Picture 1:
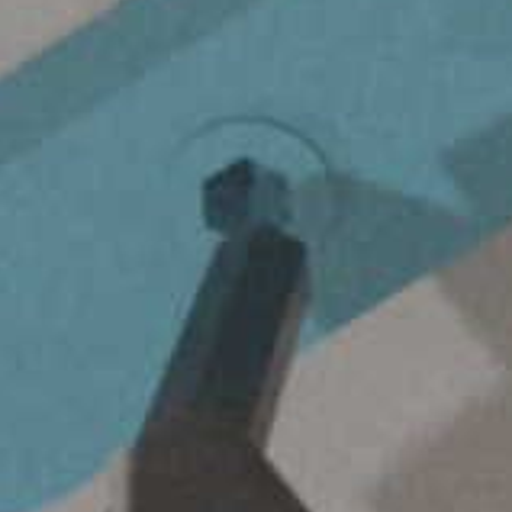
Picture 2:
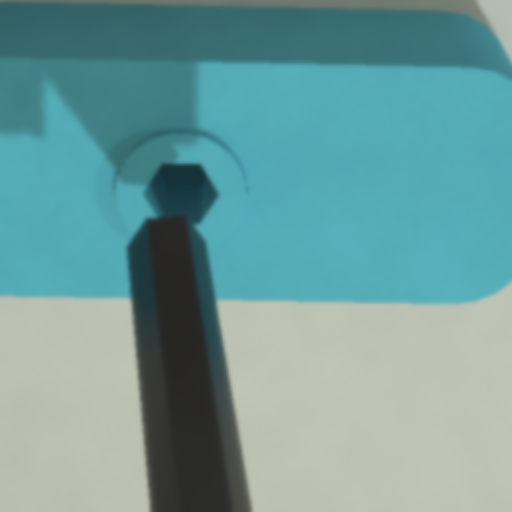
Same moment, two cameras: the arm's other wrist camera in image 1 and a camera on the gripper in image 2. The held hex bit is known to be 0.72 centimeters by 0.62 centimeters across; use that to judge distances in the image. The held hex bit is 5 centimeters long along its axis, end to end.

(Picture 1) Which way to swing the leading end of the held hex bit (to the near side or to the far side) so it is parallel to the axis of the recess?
near side
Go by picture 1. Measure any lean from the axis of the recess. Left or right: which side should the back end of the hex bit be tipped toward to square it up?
Right
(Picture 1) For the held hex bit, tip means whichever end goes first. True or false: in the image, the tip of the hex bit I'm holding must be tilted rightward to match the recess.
False
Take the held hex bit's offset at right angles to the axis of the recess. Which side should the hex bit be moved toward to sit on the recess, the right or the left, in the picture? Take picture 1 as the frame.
left
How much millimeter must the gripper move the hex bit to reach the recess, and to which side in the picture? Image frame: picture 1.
0.9 mm to the left
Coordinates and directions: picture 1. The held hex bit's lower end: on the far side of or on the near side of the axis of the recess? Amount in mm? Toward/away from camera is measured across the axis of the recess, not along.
near side, 0.5 mm
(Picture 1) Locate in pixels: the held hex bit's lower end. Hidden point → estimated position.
(265, 265)
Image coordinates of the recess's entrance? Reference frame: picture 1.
(246, 201)
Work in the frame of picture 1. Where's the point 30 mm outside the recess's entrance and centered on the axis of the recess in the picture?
(273, 472)
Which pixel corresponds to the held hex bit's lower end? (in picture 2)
(165, 241)
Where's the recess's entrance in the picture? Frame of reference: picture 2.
(181, 193)
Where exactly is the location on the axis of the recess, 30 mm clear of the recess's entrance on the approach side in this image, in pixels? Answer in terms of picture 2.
(163, 375)
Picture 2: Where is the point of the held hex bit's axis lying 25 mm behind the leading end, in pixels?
(195, 462)
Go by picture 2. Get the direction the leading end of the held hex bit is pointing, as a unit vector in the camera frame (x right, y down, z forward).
[-0.15, -0.44, 0.89]
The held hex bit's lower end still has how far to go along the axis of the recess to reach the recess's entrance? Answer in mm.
9.4 mm
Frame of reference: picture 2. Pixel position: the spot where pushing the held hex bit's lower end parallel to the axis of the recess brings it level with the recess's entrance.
(171, 193)
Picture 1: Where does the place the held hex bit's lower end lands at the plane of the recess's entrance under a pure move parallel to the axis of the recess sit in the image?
(257, 195)
